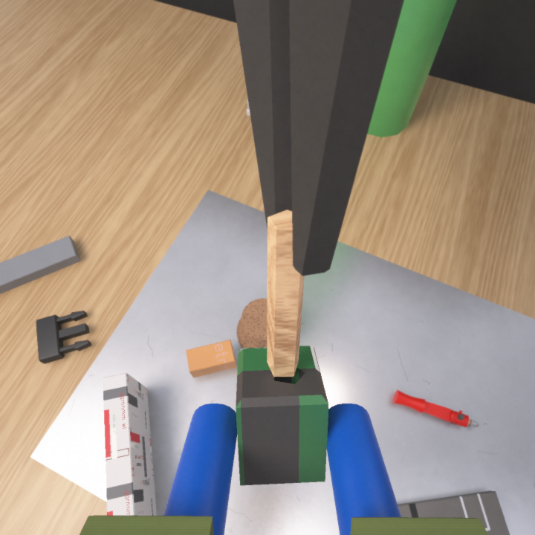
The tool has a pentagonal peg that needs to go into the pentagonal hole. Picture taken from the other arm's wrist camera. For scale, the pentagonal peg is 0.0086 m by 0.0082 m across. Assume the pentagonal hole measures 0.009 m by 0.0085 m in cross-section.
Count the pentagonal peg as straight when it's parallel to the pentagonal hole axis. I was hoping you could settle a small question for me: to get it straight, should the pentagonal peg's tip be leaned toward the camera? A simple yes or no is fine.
Yes

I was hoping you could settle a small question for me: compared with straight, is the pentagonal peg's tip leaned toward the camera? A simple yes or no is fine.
No

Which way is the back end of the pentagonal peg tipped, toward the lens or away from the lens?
Toward the lens

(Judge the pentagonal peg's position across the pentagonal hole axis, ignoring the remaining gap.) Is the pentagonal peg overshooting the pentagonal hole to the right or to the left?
left

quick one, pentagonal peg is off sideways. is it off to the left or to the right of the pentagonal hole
to the left

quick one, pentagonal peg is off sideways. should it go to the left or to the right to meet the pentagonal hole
to the right

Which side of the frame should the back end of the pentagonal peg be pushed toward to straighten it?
Left

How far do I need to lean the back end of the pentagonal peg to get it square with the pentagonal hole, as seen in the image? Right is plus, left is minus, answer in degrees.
-2°

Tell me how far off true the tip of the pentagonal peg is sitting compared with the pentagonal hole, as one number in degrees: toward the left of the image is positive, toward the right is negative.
2°

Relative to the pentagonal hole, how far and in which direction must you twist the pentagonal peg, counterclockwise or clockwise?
Twist it 17° clockwise.

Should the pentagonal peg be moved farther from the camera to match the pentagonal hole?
No

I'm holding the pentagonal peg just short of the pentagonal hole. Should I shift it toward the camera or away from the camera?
I should shift it toward the camera.
